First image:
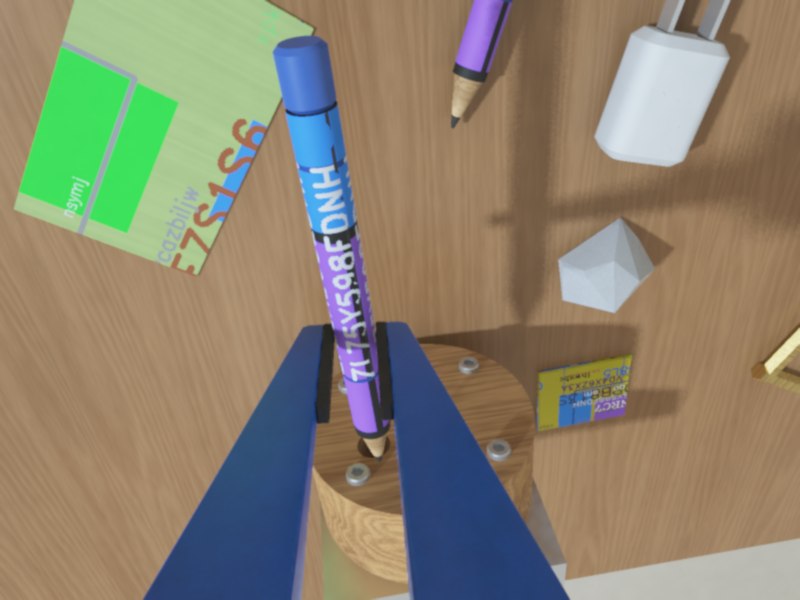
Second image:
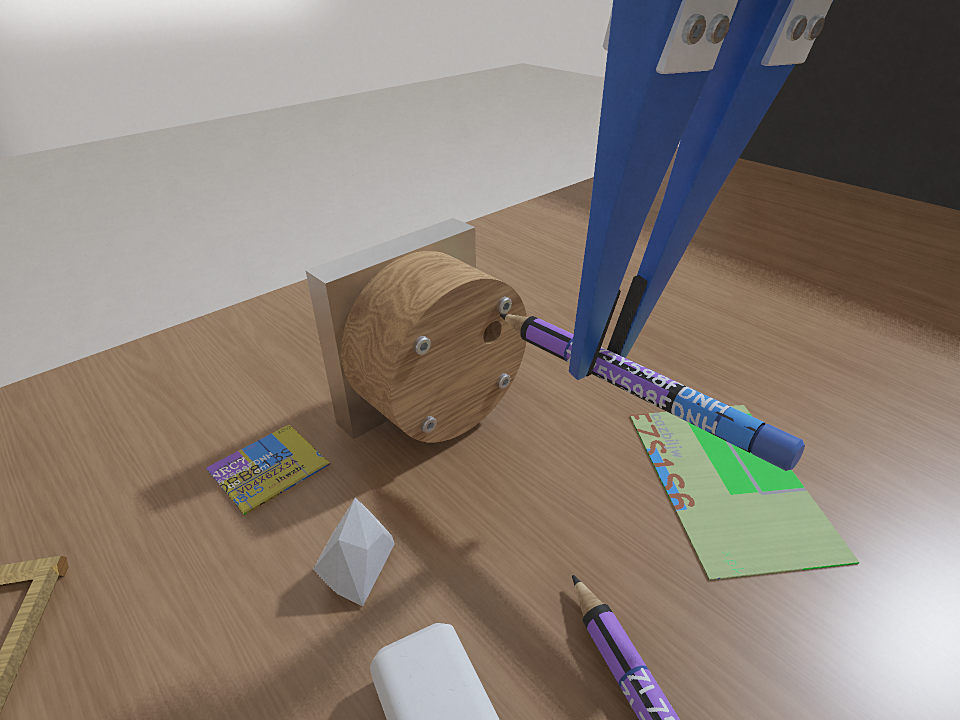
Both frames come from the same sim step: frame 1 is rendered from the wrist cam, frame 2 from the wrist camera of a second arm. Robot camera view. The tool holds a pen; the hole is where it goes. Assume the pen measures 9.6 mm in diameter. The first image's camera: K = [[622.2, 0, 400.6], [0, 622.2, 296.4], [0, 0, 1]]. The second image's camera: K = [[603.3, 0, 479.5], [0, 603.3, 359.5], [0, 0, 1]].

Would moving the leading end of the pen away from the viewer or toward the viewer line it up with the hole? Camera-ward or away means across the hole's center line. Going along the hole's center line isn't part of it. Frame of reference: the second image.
away
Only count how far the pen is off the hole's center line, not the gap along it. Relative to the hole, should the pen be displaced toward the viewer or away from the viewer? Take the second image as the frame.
Away from the viewer
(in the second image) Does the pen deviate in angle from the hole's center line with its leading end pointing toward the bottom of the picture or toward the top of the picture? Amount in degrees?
down, 2°
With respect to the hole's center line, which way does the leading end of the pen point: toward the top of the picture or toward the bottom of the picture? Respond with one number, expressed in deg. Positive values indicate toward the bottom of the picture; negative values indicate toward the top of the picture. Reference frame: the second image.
2
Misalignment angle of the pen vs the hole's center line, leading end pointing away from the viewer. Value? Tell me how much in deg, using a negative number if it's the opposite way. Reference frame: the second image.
1
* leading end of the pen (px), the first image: (379, 460)
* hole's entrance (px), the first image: (373, 444)
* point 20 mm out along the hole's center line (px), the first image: (365, 396)
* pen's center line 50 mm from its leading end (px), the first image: (353, 325)
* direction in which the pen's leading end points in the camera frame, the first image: [0.10, 0.79, 0.60]
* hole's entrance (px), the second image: (492, 332)
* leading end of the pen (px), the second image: (500, 314)
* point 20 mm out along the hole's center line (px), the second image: (528, 353)
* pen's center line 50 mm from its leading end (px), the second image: (605, 365)
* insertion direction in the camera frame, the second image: [-0.67, -0.42, 0.61]
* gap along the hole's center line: 5.9 mm
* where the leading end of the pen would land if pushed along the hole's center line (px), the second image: (490, 308)
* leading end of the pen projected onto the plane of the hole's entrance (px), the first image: (381, 474)
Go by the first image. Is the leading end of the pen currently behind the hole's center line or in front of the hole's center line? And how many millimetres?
in front, 11.6 mm
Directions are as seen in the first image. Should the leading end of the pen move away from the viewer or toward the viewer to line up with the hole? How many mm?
away, 11.6 mm
